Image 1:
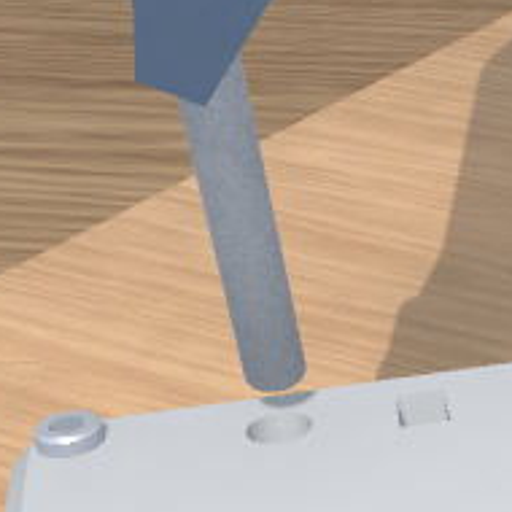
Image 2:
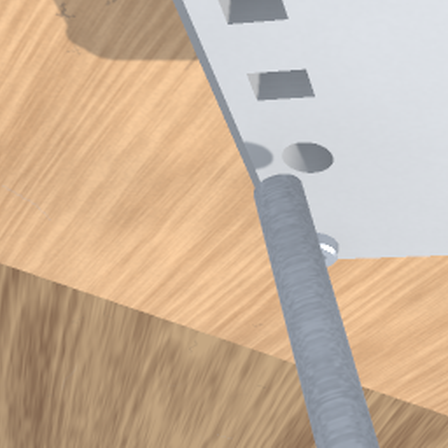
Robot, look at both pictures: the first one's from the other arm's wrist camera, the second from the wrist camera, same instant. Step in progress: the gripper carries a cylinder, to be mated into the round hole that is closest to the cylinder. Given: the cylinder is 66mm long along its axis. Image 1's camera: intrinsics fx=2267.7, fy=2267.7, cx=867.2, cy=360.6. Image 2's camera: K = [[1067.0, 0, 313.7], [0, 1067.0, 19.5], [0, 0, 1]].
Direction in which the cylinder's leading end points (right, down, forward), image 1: [-0.03, 0.69, 0.72]
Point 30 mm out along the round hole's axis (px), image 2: [278, 419]
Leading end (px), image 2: [277, 189]
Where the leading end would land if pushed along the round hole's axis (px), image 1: [282, 412]
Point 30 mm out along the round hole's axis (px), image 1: [227, 117]

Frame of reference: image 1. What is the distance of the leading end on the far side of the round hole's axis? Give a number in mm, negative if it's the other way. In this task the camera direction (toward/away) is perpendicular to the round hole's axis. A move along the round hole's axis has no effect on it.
2.9

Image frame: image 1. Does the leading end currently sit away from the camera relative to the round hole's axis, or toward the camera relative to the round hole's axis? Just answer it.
Away
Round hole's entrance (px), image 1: [279, 427]

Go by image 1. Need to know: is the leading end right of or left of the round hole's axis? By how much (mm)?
Right, 0.5 mm
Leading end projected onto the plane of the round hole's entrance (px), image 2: [282, 157]
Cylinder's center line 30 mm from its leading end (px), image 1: [217, 115]
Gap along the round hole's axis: 4.4 mm
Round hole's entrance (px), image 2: [307, 157]

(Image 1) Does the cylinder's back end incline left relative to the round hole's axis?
Yes
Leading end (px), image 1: [275, 370]

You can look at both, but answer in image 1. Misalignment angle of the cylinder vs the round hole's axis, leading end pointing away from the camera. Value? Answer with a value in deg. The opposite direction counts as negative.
19
